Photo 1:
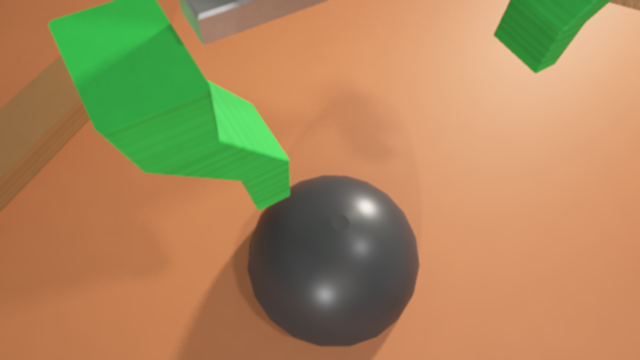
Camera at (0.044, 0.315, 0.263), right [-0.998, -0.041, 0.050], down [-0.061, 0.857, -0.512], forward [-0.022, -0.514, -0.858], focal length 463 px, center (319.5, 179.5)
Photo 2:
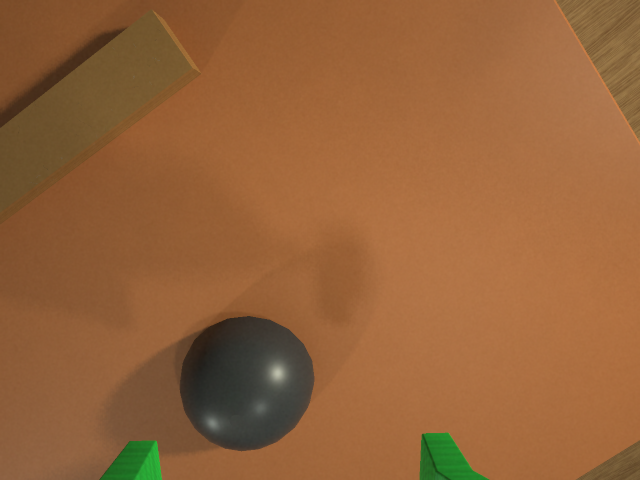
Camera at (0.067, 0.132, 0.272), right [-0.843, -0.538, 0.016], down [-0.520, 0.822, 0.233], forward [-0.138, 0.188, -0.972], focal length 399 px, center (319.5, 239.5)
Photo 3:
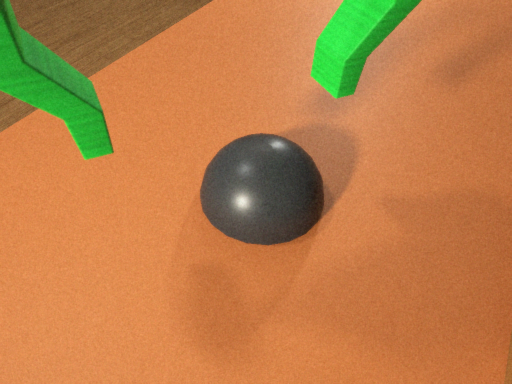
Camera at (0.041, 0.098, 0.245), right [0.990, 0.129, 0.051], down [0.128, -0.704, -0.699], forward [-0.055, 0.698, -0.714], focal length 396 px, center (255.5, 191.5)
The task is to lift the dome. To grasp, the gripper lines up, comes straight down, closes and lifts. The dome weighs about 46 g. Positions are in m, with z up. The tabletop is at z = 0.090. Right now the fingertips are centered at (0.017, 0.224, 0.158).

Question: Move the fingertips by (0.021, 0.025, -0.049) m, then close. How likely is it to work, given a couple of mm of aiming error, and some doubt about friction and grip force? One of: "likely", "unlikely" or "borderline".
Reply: borderline

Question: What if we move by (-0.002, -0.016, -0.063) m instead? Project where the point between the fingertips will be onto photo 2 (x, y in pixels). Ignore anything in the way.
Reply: (319, 340)

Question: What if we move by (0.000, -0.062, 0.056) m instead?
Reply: (462, 456)
